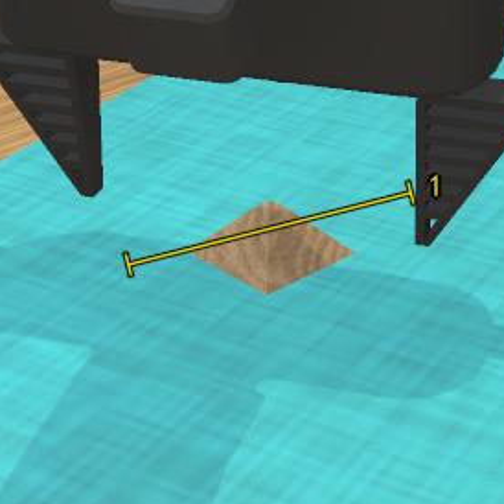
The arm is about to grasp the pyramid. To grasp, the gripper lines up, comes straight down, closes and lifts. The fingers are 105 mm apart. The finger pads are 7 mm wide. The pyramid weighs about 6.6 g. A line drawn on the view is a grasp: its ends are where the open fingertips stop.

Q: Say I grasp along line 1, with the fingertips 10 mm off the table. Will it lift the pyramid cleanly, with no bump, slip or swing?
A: No.
